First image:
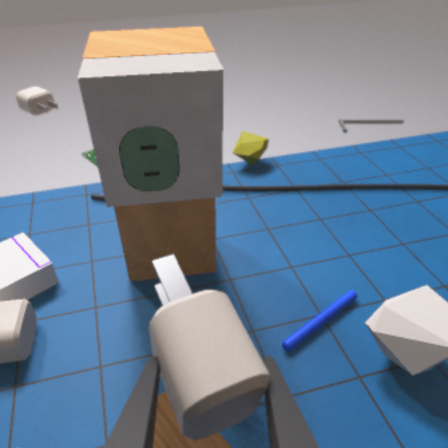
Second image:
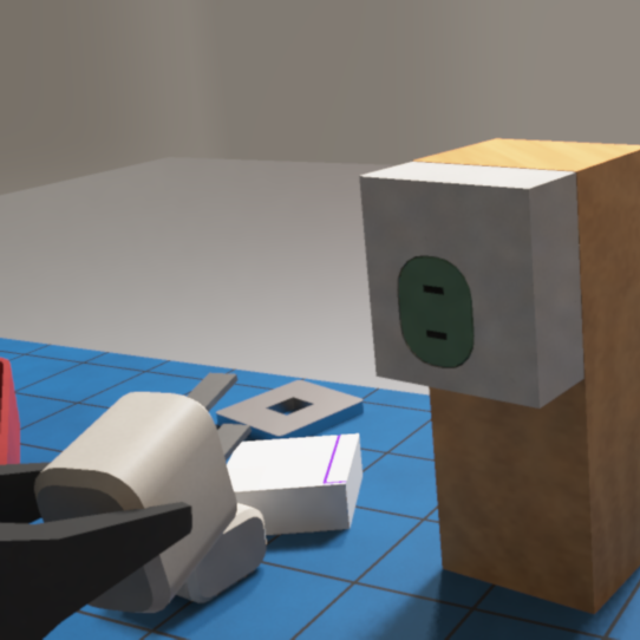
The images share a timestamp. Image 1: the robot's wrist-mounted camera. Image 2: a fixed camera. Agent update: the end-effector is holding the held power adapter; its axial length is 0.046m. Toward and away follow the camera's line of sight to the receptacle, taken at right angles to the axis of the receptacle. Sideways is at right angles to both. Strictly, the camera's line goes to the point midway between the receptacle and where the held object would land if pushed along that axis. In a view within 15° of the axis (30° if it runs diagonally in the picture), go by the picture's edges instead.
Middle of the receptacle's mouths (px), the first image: (150, 161)
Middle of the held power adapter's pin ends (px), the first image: (163, 271)
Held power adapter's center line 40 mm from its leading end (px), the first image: (218, 393)
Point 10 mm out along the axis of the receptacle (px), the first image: (151, 172)
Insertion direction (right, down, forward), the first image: [-0.14, -0.67, 0.73]
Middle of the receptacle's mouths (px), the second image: (435, 312)
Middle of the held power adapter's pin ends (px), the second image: (231, 401)
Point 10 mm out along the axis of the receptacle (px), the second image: (411, 323)
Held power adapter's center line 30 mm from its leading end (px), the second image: (148, 492)
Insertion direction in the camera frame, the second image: [0.51, -0.21, 0.84]
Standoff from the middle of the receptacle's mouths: 72.1 mm
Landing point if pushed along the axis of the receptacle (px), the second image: (439, 305)
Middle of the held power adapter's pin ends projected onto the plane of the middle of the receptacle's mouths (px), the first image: (154, 156)
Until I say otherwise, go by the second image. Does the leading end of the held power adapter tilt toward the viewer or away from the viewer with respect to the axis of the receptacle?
Away
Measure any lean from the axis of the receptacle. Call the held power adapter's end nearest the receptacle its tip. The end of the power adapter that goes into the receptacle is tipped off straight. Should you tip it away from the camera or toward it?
toward
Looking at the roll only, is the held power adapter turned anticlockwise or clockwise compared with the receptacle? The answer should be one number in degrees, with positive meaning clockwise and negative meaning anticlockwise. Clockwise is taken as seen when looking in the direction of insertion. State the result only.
+1
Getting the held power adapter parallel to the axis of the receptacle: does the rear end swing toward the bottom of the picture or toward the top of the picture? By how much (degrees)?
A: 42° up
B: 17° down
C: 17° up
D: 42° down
C
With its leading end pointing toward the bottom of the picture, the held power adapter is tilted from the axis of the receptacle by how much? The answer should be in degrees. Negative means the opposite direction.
-17
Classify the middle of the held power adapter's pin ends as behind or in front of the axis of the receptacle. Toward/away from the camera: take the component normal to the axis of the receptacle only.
In front
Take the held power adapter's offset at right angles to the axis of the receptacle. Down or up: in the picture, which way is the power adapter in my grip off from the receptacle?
up
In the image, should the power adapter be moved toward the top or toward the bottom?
Bottom
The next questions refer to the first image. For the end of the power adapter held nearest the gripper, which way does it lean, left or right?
right
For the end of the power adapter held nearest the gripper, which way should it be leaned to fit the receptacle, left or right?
left
